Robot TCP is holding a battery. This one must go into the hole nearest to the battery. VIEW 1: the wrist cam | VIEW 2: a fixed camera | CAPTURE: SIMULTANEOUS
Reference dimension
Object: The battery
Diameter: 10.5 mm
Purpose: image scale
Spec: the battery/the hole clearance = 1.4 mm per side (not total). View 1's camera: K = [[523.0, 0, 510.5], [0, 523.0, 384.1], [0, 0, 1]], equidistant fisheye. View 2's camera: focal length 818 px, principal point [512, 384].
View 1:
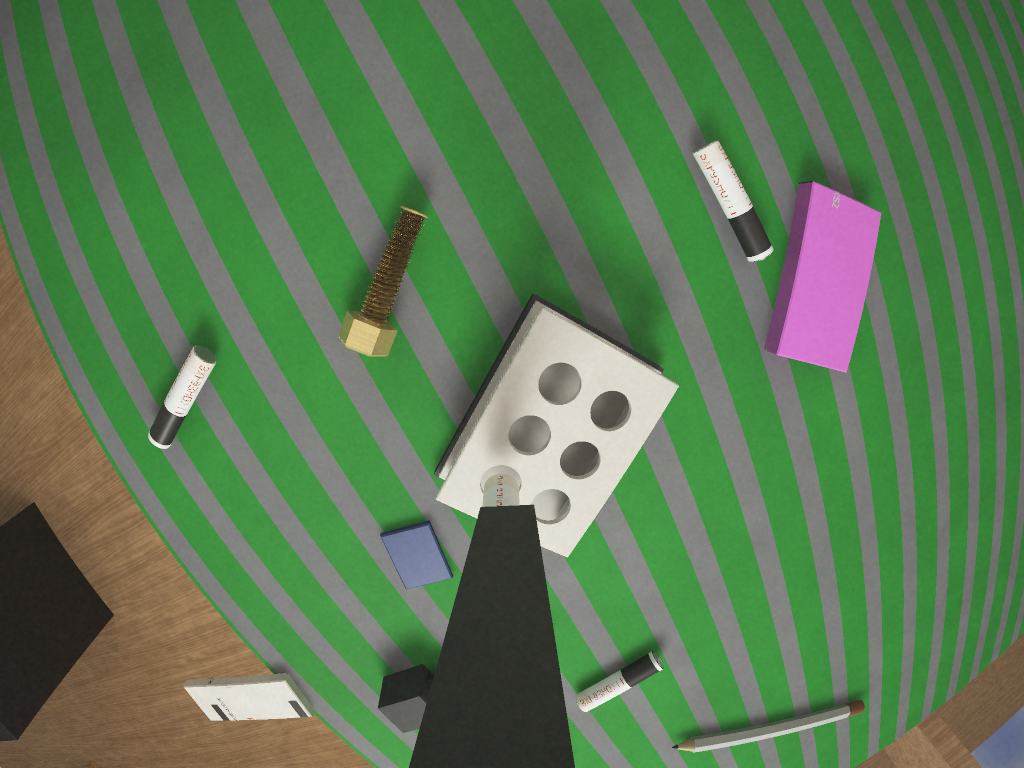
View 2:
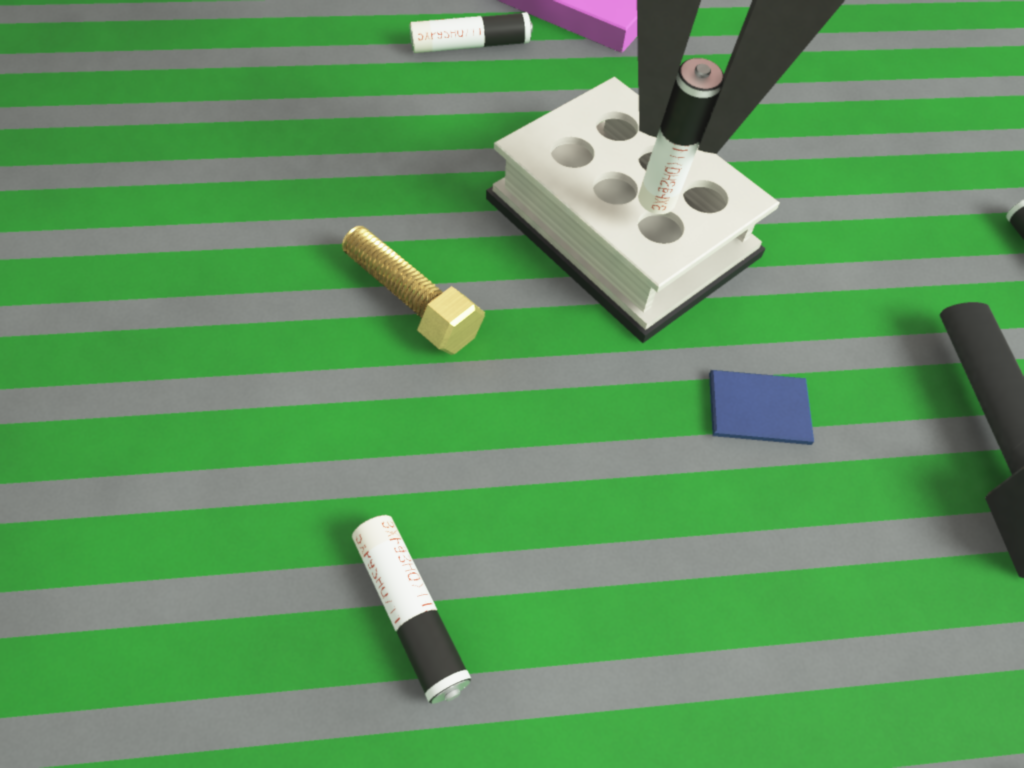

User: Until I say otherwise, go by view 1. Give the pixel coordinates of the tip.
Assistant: [501, 488]
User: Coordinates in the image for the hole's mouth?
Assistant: [500, 484]
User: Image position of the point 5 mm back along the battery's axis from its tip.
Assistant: [501, 496]
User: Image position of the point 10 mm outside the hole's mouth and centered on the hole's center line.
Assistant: [502, 498]
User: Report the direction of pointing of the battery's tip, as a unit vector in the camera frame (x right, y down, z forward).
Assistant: [0.00, -0.32, 0.95]
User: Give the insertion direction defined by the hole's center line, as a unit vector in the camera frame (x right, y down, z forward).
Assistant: [-0.06, -0.26, 0.96]
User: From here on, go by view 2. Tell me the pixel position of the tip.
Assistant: [656, 199]
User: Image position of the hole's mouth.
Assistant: [661, 225]
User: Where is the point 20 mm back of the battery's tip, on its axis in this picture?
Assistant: [675, 148]
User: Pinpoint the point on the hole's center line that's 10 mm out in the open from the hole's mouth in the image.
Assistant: [668, 200]
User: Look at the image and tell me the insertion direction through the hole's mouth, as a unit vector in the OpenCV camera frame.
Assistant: [-0.04, 0.52, 0.85]
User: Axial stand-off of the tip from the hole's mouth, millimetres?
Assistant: 9.3 mm
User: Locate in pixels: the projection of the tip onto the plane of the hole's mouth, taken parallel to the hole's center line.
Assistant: [650, 223]
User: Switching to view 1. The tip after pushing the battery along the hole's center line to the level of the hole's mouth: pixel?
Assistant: [500, 475]
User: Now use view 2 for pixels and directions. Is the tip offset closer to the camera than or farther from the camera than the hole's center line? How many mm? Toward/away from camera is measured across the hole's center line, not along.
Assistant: 0.0 mm
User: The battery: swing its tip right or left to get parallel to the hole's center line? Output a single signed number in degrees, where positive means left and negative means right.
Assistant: -3.1
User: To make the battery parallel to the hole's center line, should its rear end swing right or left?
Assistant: Left
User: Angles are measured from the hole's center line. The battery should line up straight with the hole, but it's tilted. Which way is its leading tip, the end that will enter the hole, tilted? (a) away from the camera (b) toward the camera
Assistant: a
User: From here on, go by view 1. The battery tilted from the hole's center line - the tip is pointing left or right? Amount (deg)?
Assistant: 3.9° right
